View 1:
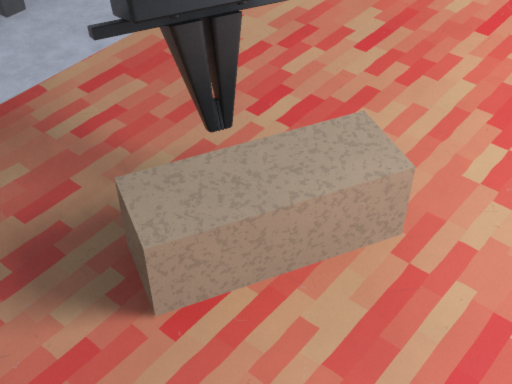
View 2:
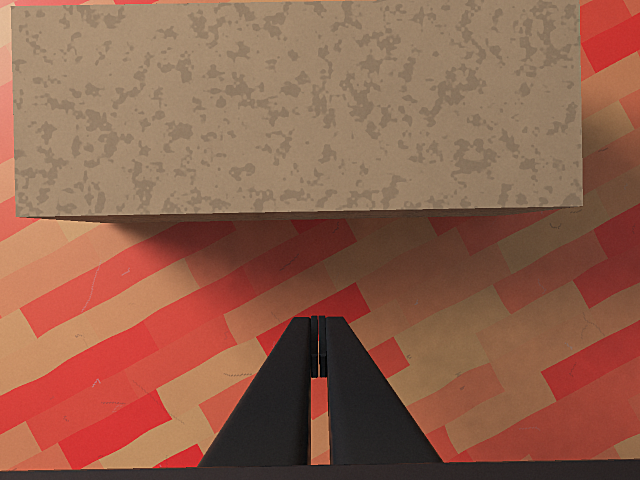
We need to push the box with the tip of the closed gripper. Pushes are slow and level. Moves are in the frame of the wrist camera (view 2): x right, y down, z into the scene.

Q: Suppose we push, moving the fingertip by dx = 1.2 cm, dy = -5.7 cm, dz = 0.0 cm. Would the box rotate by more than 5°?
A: Yes
